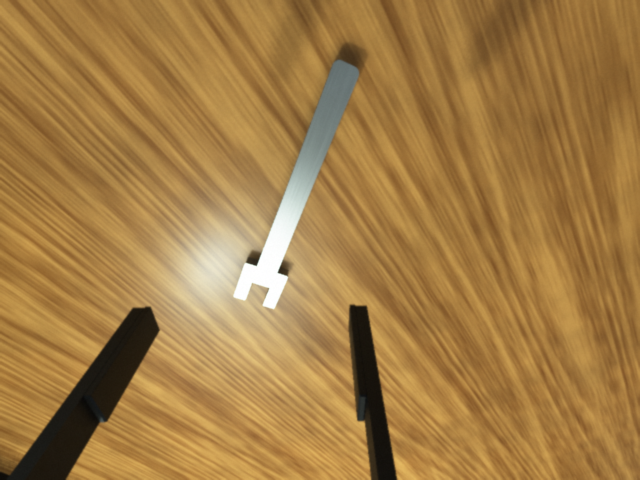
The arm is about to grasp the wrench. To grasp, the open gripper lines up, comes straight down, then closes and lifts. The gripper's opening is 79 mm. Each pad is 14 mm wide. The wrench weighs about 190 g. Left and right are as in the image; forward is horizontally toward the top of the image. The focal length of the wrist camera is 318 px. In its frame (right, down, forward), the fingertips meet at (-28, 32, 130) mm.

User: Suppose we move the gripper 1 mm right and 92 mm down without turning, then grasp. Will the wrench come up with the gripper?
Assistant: Yes.

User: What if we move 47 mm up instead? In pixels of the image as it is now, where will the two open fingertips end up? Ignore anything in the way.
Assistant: (80, 439) and (360, 438)

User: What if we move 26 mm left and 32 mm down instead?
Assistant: (132, 271) and (291, 269)

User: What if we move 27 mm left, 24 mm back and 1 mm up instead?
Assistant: (110, 357) and (286, 356)

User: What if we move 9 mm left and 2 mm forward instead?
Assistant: (133, 314) and (326, 313)

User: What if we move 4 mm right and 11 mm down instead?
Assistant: (176, 299) and (355, 297)

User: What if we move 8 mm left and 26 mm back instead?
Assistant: (152, 360) and (327, 359)

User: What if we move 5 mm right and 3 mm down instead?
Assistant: (171, 313) and (360, 311)

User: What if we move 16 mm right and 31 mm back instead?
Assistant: (207, 367) and (379, 366)
